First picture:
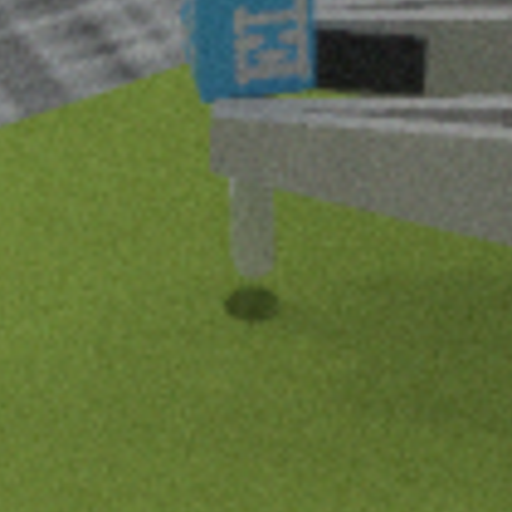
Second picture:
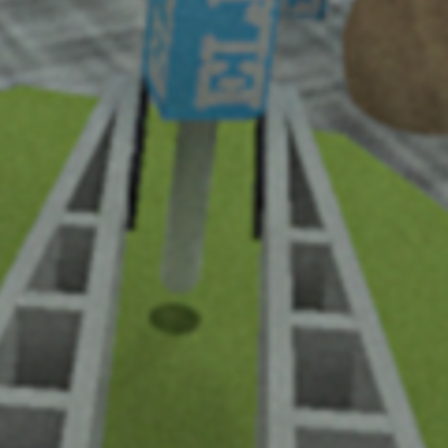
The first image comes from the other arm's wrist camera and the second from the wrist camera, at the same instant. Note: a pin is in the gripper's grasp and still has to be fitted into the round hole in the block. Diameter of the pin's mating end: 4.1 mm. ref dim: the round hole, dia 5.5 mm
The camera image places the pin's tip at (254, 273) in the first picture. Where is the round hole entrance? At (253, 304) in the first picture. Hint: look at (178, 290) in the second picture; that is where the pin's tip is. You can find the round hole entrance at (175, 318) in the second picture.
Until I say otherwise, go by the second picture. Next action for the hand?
It's lined up and straight, so push it straight in.

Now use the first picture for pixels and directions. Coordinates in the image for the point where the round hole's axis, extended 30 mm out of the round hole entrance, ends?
(254, 37)

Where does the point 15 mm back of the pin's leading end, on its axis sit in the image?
(250, 140)

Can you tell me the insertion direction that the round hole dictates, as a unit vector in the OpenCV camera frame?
[-0.01, 0.81, 0.58]

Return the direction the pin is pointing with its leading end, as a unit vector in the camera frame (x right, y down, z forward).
[0.01, 0.83, 0.56]

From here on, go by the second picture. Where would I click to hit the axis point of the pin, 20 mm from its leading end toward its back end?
(198, 119)

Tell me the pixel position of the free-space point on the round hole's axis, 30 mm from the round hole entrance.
(198, 65)

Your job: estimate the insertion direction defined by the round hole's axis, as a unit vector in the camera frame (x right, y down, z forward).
[-0.08, 0.94, 0.33]

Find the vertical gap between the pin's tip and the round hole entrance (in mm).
3.6

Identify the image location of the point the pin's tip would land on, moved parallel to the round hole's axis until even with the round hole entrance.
(175, 319)

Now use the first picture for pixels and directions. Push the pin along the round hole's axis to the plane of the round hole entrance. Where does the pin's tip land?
(254, 304)

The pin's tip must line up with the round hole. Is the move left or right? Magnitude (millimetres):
0.1 mm left

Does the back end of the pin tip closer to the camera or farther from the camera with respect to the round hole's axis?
farther

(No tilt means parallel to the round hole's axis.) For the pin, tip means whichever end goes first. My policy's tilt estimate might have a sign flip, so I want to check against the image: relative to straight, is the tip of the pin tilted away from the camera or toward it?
The tip is tilted toward the camera.
